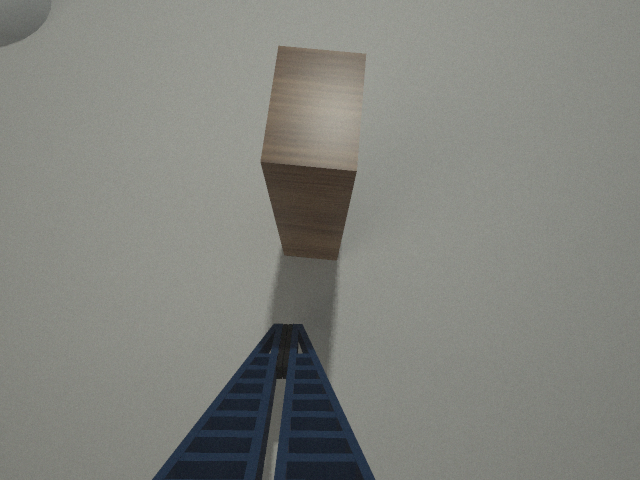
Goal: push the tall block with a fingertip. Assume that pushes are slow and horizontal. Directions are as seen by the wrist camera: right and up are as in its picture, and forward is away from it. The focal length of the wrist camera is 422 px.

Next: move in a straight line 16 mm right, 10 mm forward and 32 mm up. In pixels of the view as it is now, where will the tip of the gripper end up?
[328, 247]

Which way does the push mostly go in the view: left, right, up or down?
up

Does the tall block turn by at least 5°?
Yes

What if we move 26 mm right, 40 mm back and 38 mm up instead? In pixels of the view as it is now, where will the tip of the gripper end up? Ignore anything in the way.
[363, 231]

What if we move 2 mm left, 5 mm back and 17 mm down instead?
[280, 377]

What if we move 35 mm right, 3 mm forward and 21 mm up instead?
[375, 276]
